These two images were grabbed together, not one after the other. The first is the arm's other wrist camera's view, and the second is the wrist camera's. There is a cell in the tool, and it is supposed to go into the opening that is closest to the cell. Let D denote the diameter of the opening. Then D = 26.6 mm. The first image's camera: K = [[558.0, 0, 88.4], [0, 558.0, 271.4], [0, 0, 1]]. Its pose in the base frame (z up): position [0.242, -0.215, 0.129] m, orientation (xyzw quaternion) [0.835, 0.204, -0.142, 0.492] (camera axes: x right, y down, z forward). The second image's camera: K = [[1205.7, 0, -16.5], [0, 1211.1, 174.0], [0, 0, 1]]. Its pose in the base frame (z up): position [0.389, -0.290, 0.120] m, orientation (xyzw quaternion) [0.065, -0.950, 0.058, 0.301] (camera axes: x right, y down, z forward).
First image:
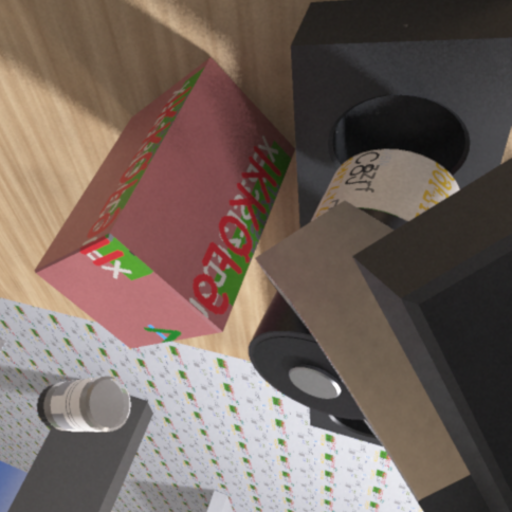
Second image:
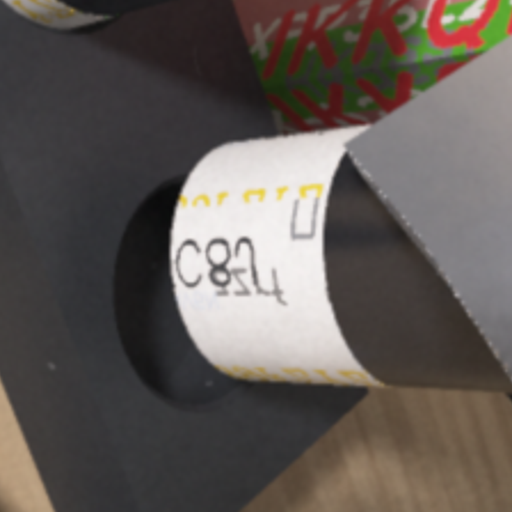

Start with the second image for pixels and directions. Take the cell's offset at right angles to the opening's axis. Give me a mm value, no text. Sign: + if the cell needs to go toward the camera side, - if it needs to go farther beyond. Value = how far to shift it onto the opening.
-3.6

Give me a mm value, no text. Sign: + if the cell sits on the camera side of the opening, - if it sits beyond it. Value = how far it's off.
3.6

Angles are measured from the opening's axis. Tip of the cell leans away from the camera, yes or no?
No

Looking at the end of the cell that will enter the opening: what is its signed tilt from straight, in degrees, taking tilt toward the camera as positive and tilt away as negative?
6°
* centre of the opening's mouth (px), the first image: (394, 147)
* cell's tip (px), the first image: (392, 195)
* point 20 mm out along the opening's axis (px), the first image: (377, 210)
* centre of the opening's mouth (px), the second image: (202, 291)
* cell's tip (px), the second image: (245, 259)
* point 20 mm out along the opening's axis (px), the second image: (339, 293)
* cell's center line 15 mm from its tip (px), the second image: (366, 255)
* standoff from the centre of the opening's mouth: 10.3 mm
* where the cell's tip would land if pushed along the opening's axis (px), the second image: (179, 261)
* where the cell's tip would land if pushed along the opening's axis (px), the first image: (400, 164)

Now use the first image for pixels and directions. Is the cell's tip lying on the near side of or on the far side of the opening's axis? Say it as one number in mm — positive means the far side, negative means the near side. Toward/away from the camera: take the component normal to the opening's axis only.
4.7

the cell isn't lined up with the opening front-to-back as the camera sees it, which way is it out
back, away from the camera

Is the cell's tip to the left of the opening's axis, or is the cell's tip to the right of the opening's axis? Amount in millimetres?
right, 2.1 mm
